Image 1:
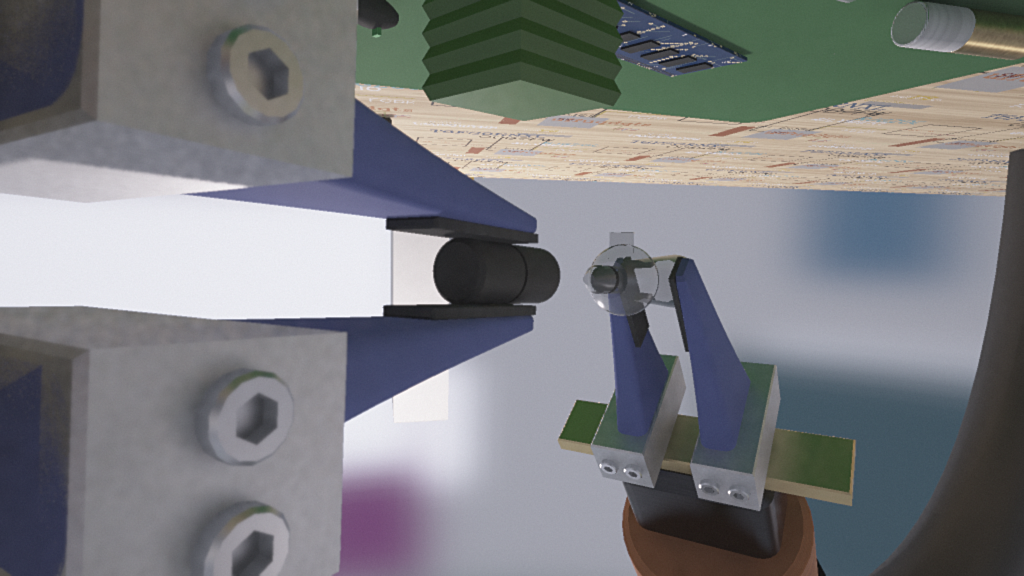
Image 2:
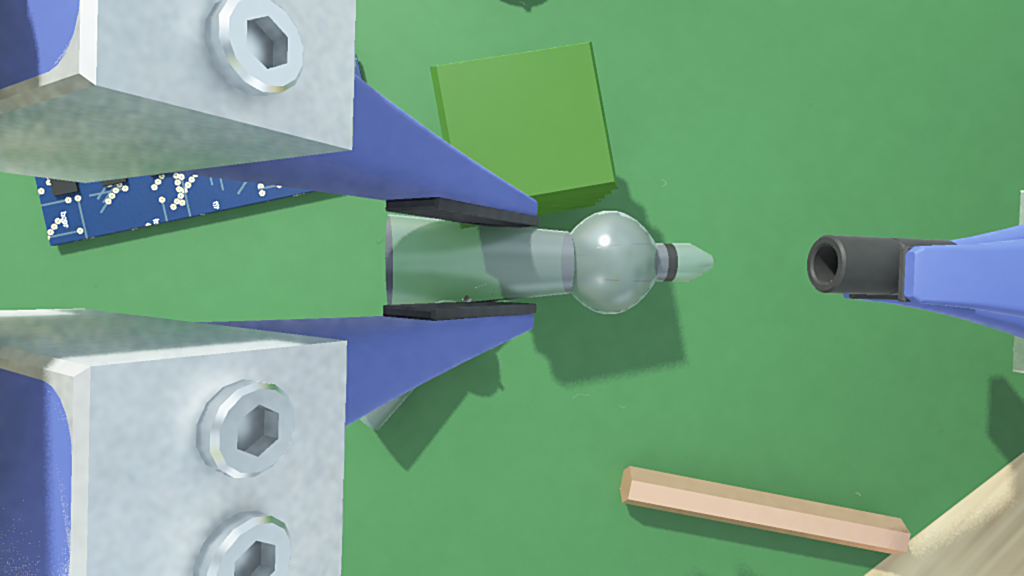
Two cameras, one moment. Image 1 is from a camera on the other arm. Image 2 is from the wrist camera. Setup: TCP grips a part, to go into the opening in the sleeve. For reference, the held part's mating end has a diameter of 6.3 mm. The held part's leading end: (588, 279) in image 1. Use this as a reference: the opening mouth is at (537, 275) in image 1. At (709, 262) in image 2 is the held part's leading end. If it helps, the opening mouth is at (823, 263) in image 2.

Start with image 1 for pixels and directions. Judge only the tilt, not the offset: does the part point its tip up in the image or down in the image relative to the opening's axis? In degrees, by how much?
down, 1°
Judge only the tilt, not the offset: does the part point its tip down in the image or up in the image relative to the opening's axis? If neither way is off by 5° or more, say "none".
none
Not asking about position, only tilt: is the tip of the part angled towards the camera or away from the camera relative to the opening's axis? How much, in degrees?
away, 2°
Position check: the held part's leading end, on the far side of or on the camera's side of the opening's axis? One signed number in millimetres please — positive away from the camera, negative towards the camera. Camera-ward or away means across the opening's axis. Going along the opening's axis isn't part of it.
-0.5
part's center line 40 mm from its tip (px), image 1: (657, 280)
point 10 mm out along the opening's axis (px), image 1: (562, 277)
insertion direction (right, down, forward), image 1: [-0.53, -0.02, -0.85]
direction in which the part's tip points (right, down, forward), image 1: [-0.56, 0.00, -0.83]
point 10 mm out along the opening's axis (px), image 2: (770, 261)
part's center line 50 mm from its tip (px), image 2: (407, 263)
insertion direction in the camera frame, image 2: [0.99, 0.03, 0.15]
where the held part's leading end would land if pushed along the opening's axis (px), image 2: (824, 266)
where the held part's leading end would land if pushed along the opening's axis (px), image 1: (539, 276)
